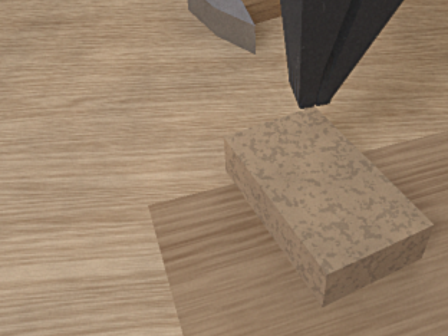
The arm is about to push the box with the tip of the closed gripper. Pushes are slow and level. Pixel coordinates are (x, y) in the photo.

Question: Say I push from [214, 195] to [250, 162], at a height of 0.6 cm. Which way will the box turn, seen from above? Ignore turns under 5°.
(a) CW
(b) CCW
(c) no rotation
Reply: a
